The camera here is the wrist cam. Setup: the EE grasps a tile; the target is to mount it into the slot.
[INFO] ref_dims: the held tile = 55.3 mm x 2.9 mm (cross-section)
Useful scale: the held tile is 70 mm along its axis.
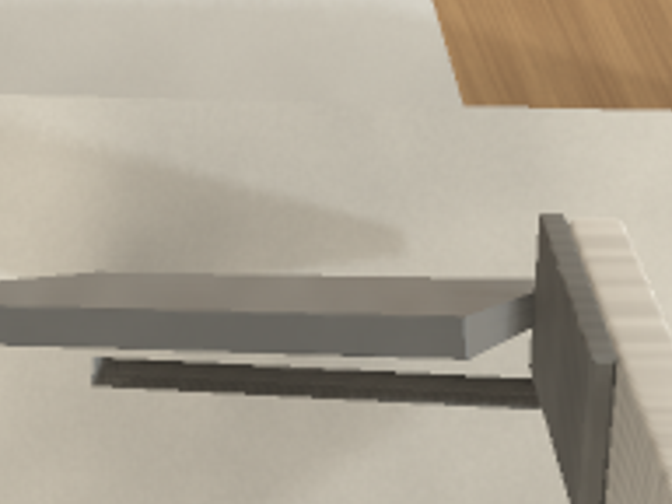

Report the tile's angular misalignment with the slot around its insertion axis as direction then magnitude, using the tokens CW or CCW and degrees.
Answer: CCW 1.7
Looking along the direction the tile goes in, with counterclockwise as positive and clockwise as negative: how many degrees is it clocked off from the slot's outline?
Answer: 1.7°
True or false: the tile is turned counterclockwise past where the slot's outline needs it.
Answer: True
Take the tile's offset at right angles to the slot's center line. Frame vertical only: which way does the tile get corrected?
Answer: Toward the bottom
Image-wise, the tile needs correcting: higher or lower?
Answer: Lower
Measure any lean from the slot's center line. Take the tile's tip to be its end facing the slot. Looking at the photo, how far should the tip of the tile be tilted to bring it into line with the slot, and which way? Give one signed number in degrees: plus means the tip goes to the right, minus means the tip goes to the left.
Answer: -9.5°
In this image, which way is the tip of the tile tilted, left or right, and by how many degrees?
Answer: Right, 9.5 degrees
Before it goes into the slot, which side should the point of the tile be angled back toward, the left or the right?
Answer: It should be angled back toward the left.
